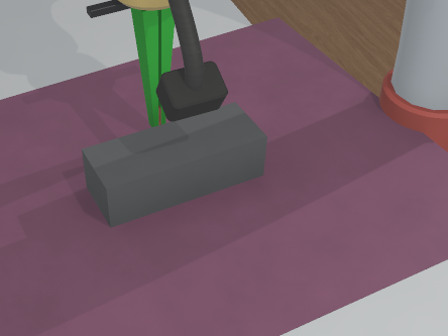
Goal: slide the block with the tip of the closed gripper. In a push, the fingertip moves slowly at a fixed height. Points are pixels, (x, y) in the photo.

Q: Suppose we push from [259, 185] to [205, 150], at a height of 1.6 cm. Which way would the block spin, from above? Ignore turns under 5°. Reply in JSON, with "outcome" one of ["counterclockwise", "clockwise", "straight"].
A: {"outcome": "counterclockwise"}
